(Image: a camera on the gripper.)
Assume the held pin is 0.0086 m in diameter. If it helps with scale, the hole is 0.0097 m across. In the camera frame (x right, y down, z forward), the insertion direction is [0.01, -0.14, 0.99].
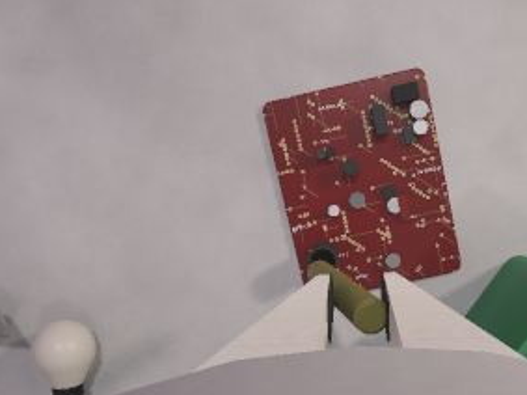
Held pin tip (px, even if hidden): (319, 272)
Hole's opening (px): (322, 261)
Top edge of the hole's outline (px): (322, 249)
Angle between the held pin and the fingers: 16°
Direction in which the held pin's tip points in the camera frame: [-0.24, -0.14, 0.96]
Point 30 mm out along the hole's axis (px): (318, 274)
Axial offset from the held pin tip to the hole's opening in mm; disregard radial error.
Unclear when looking along the axis: roughly 10 to 33 mm. A look from the side would settle it.
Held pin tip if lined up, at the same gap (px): (318, 272)
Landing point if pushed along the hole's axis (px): (323, 261)
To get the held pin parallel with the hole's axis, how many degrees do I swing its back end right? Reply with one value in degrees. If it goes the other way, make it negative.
-14
